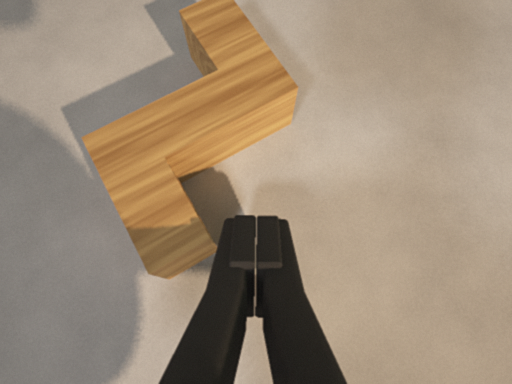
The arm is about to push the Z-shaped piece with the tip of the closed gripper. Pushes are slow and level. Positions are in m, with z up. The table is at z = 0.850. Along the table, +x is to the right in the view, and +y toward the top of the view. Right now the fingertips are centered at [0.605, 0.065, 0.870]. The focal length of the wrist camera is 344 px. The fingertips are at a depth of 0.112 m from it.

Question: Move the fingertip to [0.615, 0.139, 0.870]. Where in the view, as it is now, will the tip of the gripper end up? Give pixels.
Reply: [282, 54]

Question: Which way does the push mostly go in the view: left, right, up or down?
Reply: up

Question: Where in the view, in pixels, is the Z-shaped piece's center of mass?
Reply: [198, 129]

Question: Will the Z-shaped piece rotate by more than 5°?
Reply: Yes

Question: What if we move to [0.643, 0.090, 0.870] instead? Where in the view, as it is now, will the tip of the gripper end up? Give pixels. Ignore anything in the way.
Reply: [365, 169]

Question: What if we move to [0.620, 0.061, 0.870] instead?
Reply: [303, 254]

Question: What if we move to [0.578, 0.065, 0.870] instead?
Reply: [174, 241]

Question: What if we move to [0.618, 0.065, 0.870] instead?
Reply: [297, 241]
